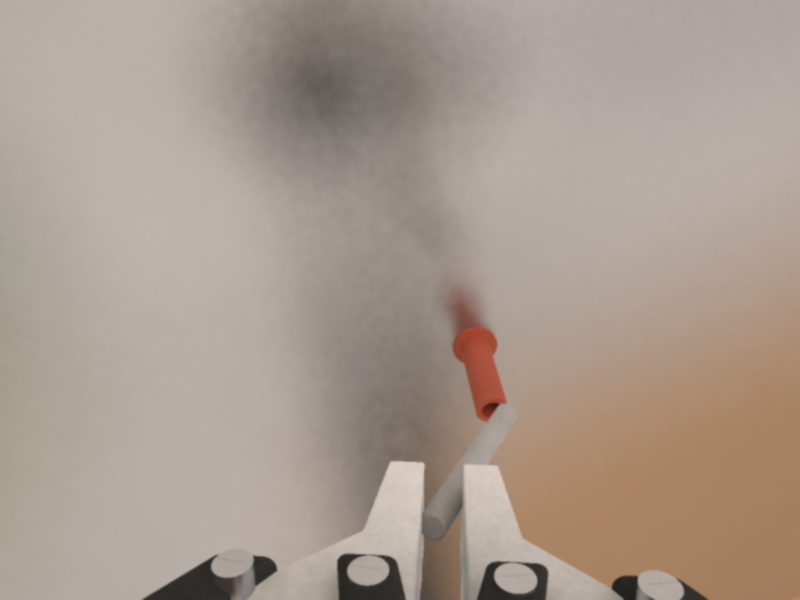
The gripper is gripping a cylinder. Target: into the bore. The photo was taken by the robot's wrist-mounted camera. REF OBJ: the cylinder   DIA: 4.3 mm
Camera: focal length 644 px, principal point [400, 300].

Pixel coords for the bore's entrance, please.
[492, 410]

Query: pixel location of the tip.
[506, 412]

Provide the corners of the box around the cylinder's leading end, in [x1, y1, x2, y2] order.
[496, 402, 517, 422]

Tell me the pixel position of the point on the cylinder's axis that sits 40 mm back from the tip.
[444, 507]

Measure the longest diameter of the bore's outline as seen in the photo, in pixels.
21 px

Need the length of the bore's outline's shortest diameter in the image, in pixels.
15 px

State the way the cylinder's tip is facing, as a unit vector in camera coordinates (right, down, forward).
[0.38, -0.19, 0.91]

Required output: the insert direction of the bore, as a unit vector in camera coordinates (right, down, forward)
[-0.07, -0.57, 0.82]

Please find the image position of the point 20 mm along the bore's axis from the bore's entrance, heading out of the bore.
[511, 481]

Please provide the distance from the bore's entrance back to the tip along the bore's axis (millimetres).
11 mm

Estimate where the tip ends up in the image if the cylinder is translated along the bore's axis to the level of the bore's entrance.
[496, 377]

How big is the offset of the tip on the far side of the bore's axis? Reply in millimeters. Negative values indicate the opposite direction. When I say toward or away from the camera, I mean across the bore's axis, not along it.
-9

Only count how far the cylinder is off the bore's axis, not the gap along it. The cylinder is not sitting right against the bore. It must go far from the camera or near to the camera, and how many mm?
Far from the camera, by 9 mm.

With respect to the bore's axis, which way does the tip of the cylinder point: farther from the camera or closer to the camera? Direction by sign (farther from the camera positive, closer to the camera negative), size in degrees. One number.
30

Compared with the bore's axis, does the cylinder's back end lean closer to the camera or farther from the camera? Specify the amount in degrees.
closer, 30 deg

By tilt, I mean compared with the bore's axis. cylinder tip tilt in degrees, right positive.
19

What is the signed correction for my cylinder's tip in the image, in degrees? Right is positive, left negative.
-19°
